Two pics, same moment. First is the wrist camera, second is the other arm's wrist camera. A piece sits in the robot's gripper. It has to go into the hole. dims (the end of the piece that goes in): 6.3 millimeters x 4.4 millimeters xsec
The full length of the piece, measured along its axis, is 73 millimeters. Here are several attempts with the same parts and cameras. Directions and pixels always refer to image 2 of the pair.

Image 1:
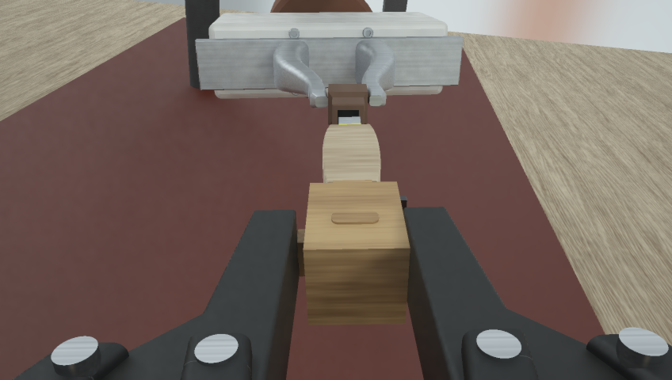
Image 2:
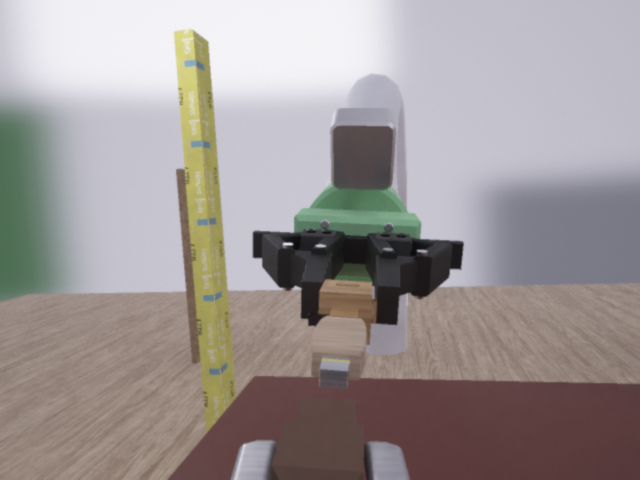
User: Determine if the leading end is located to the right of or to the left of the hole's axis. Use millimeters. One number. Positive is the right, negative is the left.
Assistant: -0.3
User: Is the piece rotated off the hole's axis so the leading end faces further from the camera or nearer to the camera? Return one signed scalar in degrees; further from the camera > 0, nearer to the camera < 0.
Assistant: -5
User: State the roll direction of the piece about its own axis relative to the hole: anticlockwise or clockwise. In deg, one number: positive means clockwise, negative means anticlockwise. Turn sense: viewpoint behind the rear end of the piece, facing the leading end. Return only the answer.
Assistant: -1
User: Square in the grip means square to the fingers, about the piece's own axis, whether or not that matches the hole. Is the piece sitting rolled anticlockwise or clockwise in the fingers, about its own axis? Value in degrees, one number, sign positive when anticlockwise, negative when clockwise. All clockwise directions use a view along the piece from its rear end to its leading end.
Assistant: 0
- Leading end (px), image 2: (333, 379)

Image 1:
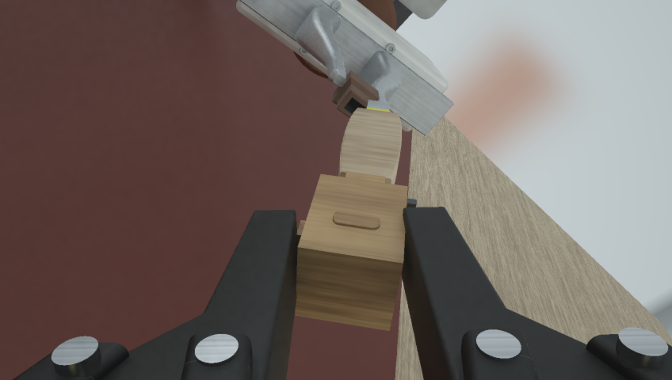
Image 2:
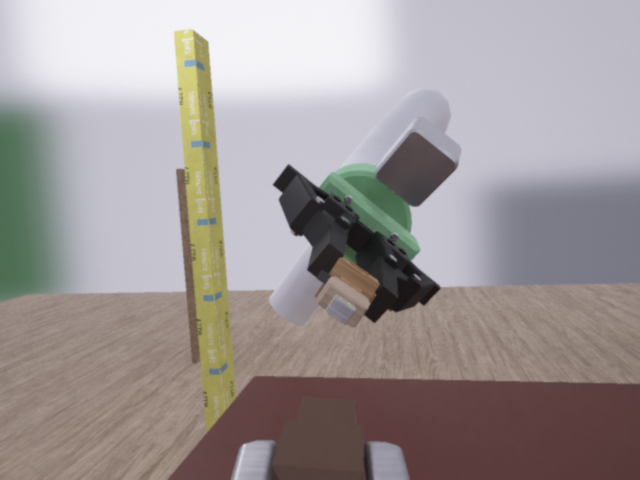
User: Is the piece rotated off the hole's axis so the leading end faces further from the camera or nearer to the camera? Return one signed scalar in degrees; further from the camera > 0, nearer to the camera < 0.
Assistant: -11
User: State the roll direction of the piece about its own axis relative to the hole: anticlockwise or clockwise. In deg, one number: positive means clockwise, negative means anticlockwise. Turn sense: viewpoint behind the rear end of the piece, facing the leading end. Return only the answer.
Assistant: -32
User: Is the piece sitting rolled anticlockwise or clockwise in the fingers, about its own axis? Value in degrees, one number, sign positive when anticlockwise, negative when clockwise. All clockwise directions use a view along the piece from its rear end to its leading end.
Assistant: -5
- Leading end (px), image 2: (339, 311)

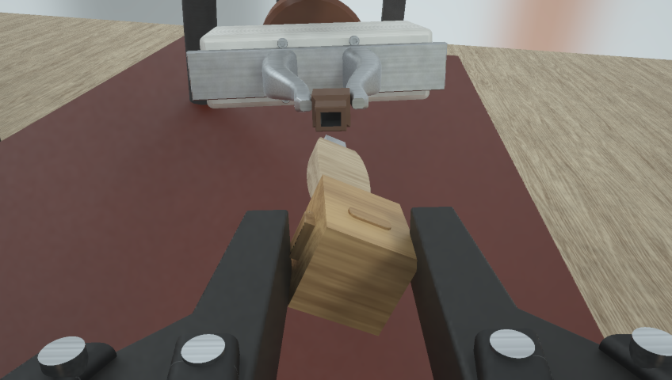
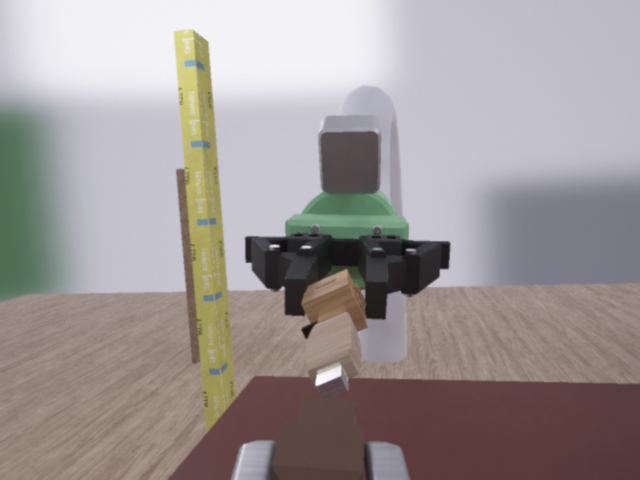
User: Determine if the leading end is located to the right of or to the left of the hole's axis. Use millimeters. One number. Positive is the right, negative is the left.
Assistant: -0.3
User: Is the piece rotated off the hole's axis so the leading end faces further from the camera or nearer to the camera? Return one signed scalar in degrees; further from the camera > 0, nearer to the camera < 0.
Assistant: -2
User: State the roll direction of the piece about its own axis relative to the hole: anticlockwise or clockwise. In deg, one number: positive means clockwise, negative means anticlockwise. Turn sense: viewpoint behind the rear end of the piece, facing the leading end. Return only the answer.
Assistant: 25
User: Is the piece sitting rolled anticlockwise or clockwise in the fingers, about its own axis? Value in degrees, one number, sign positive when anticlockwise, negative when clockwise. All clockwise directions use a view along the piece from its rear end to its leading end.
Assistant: -25
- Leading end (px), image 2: (332, 388)

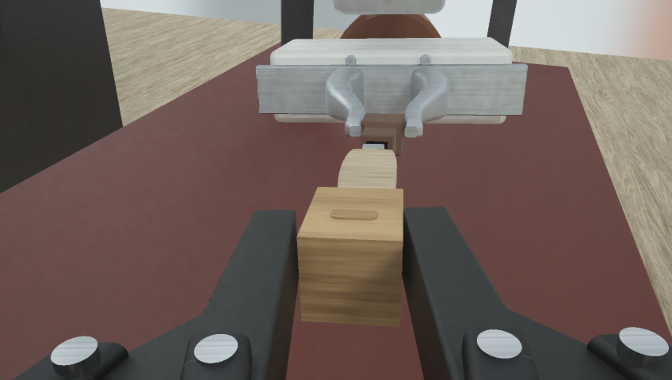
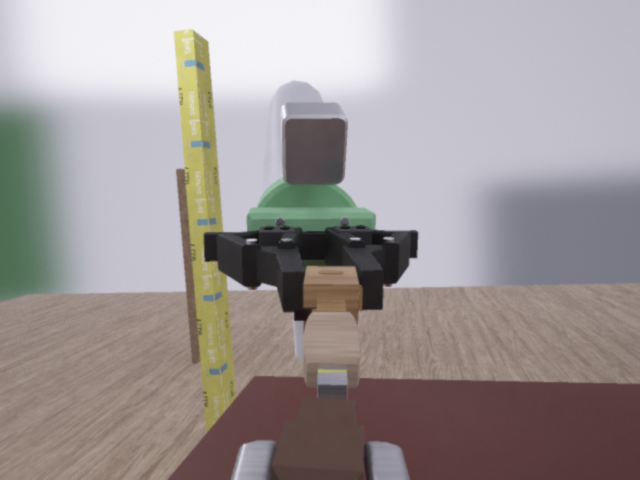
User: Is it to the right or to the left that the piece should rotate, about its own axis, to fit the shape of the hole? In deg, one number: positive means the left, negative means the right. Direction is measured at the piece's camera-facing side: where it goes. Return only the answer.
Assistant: 0
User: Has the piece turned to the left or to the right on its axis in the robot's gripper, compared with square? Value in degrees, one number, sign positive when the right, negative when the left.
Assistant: 0
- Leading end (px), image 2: (332, 393)

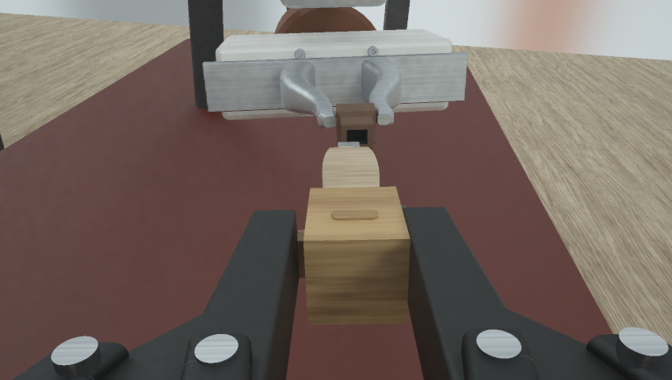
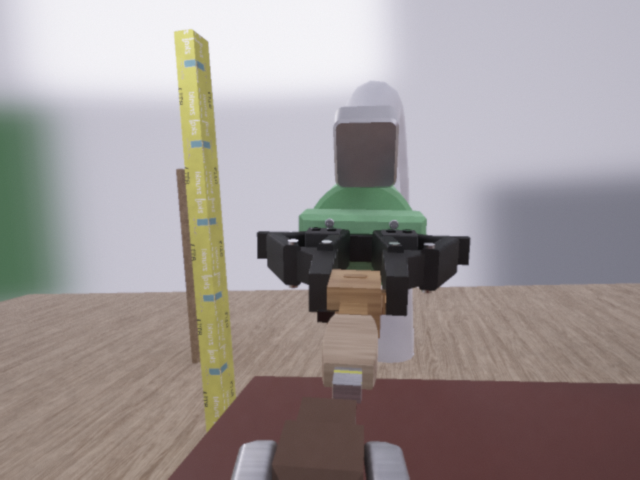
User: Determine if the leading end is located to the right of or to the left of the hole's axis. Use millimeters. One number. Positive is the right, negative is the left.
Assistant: 3.0
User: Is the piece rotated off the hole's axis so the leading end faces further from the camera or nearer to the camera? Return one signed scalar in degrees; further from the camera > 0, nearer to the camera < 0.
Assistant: 0
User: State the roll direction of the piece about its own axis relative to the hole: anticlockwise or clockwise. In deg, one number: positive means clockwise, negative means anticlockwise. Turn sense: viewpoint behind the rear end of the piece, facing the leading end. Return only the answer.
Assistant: 0
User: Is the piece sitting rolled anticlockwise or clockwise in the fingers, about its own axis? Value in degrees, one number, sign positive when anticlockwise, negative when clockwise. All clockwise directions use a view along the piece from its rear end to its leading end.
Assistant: 0
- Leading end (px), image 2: (346, 393)
